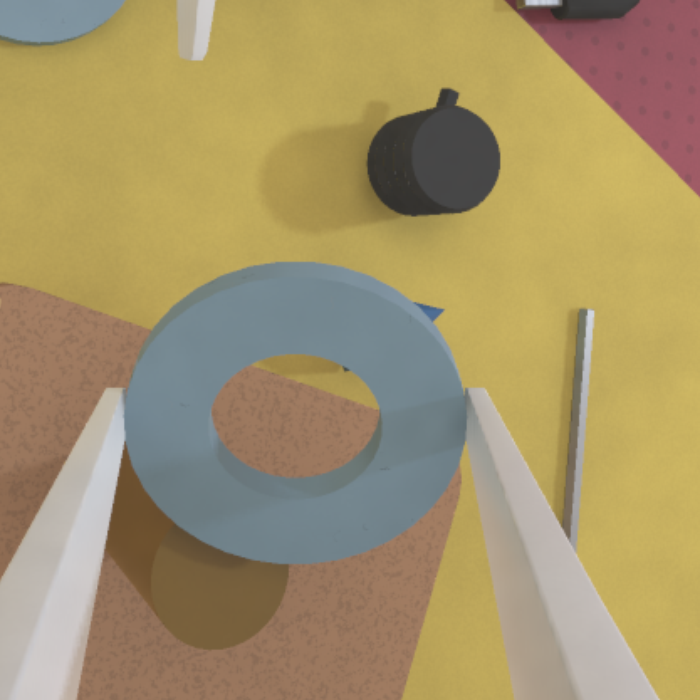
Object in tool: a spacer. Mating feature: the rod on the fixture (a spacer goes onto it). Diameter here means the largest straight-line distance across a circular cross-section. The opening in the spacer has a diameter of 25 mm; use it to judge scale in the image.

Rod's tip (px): (221, 573)
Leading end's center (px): (295, 408)
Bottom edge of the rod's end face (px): (221, 649)
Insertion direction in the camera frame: [-0.36, 0.11, 0.93]
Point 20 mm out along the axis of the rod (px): (264, 613)
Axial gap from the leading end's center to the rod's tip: 14.6 mm
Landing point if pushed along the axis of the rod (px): (262, 396)
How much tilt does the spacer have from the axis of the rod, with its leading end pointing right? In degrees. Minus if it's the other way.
19
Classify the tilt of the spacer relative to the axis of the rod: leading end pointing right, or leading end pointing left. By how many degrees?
19 degrees right
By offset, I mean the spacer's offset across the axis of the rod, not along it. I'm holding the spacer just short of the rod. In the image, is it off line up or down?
up
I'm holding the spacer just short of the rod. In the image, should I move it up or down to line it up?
down
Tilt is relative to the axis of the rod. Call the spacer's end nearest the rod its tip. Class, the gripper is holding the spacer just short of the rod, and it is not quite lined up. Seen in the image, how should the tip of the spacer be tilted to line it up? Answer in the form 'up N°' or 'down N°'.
down 27°
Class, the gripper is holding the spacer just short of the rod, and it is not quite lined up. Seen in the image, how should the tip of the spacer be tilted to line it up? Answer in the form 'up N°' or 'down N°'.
down 27°
